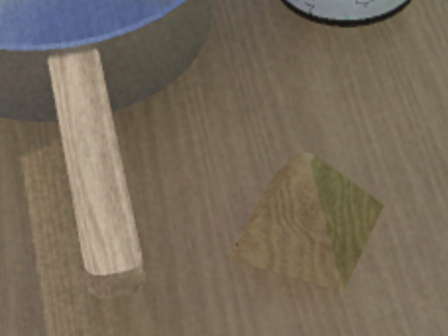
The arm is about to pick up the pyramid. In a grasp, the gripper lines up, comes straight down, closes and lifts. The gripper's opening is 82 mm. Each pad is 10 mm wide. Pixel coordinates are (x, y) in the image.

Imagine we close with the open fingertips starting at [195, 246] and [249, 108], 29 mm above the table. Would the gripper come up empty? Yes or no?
Yes
